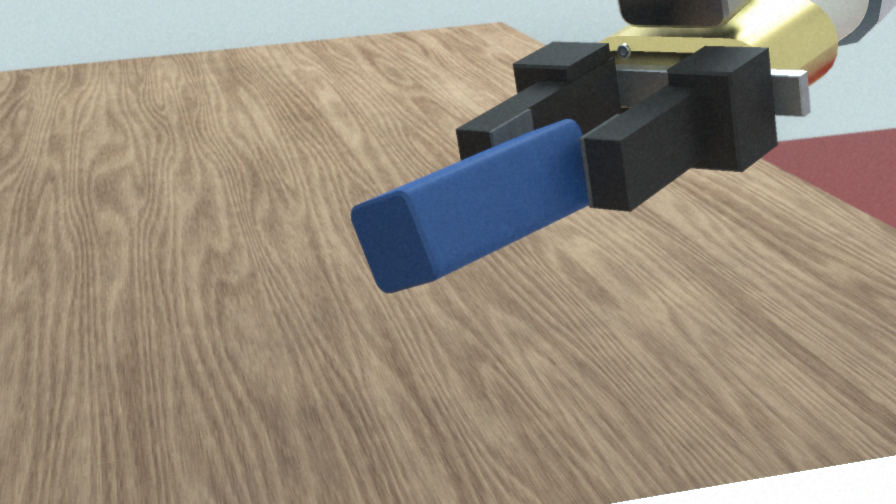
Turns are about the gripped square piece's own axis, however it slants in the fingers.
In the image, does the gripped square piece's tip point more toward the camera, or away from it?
toward
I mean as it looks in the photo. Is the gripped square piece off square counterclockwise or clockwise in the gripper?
counterclockwise
